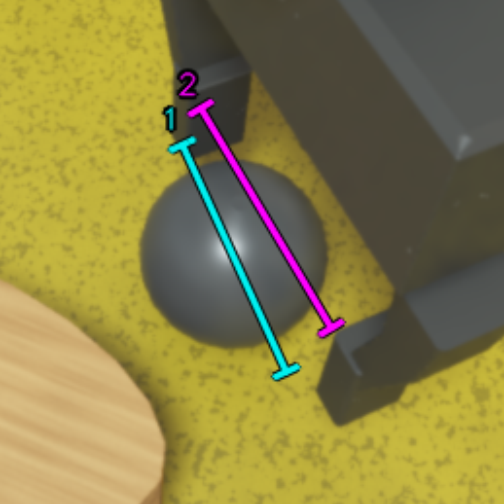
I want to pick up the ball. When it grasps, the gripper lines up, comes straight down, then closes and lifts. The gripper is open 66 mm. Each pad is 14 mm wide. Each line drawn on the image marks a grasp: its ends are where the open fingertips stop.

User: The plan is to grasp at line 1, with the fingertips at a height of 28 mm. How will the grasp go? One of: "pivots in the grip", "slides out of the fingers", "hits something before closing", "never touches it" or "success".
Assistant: success
